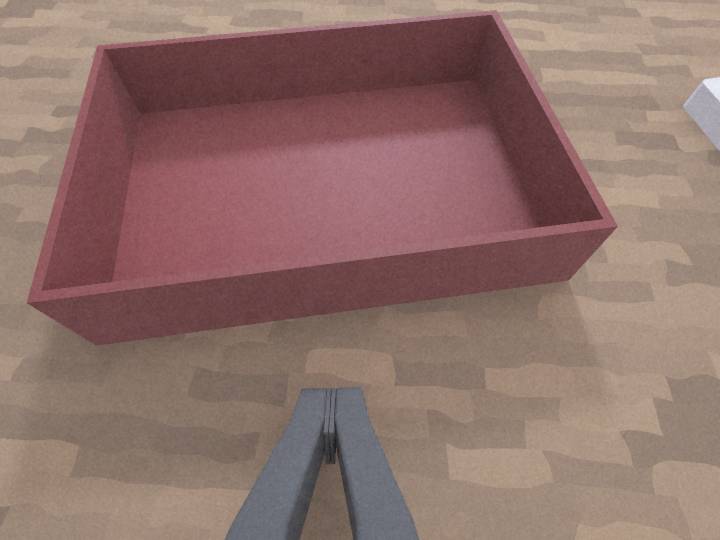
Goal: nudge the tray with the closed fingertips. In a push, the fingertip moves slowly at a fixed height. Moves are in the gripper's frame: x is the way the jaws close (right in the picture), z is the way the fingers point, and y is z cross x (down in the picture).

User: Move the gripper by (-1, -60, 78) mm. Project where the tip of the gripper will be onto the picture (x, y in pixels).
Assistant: (332, 198)

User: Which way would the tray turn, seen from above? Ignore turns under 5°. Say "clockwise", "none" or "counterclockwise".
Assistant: none
